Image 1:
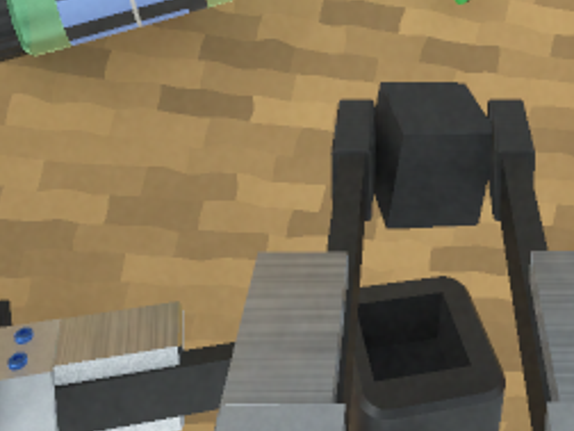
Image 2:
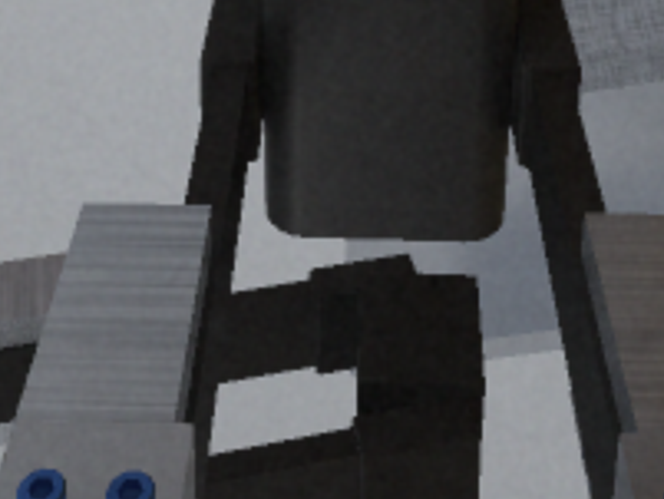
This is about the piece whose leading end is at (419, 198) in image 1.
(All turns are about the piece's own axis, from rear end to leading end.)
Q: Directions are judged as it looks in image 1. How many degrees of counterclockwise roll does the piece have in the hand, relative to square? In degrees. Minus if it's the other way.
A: 16
